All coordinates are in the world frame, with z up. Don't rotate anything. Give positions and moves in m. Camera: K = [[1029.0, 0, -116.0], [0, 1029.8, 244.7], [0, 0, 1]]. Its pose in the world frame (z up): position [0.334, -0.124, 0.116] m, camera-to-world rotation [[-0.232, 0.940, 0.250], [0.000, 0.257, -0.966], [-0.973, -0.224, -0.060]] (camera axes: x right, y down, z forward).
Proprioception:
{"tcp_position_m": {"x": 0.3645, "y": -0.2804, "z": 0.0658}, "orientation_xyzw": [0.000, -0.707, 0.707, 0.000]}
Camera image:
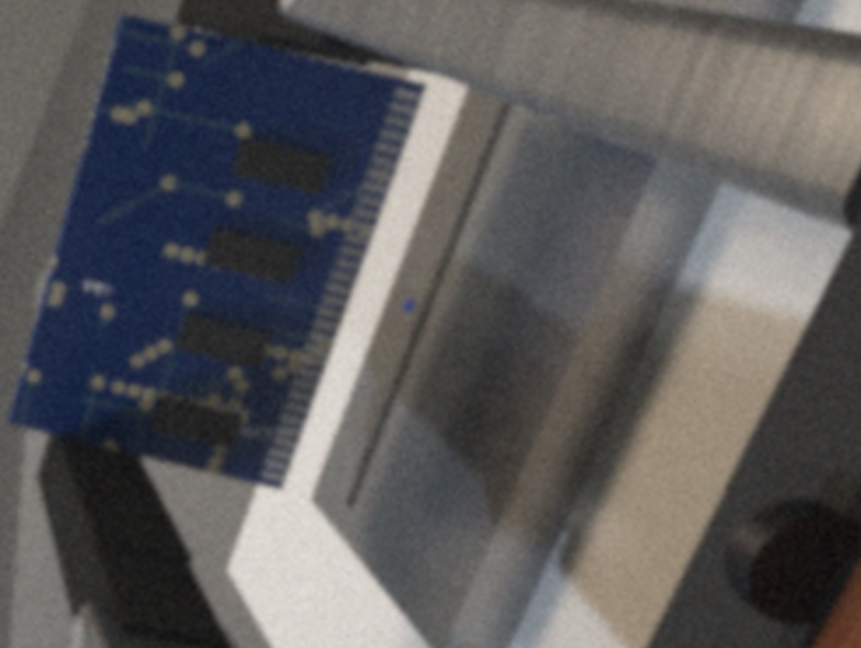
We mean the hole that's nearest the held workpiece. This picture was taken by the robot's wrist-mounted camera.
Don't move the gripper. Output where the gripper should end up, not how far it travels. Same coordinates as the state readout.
{"x": 0.3645, "y": -0.2804, "z": 0.0658}
